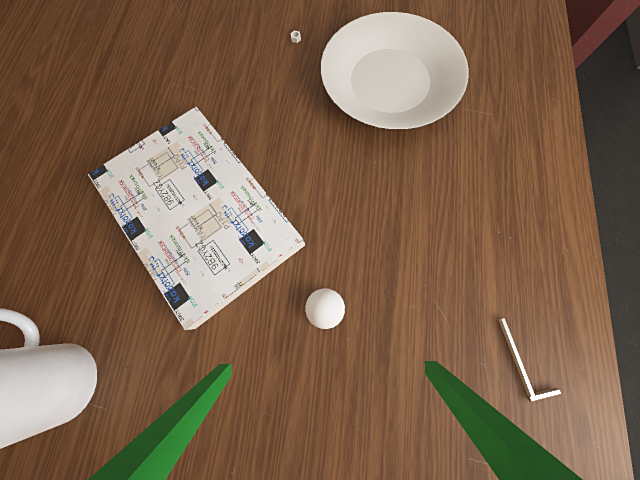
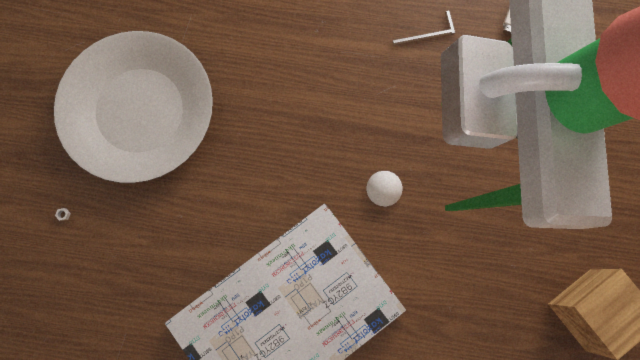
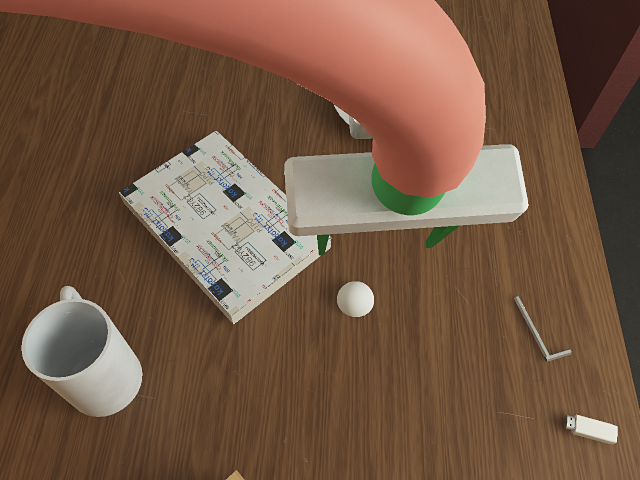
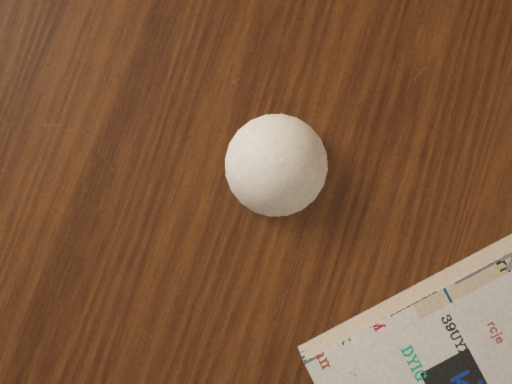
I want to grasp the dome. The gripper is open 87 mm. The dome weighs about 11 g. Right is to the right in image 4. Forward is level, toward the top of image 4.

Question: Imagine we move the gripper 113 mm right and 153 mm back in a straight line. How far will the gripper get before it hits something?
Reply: All the way
